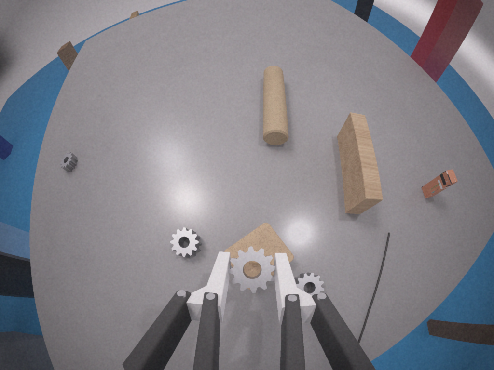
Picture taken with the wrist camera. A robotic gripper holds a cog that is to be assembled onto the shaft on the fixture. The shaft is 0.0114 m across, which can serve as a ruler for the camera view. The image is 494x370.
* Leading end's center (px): (252, 268)
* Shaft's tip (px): (255, 257)
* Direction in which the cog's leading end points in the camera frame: [0.03, 0.34, 0.94]
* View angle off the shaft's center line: 3°
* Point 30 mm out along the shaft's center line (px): (256, 255)
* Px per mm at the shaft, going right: 1.3
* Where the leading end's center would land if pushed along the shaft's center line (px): (252, 268)
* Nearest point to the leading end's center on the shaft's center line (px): (255, 256)
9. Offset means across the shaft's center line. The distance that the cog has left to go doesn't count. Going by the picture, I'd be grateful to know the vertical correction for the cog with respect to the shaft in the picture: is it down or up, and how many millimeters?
Up, 8 mm
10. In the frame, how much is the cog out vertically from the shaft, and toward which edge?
8 mm, toward the bottom edge
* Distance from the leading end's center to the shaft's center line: 9 mm
